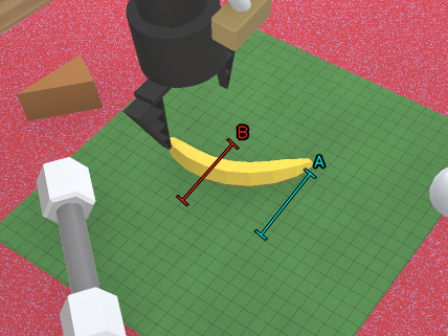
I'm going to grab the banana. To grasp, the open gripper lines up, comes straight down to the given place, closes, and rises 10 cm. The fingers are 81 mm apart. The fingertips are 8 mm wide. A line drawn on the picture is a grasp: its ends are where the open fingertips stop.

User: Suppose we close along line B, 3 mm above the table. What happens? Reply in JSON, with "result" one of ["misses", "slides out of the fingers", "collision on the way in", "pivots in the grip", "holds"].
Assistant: {"result": "holds"}
